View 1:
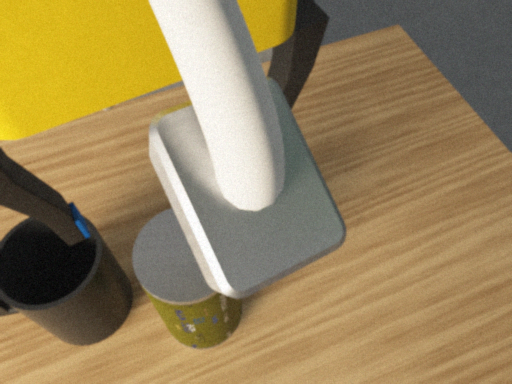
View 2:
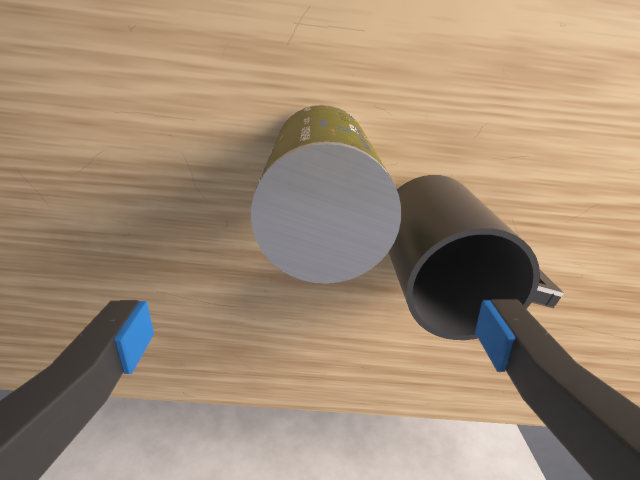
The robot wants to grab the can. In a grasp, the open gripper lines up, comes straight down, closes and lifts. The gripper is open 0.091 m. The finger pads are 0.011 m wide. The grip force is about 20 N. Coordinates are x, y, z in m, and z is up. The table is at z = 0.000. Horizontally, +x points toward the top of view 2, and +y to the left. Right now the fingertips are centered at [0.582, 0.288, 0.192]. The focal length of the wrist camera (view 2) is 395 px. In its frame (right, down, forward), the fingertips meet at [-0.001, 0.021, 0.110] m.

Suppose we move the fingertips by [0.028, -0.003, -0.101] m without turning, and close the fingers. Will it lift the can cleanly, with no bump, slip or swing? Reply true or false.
false
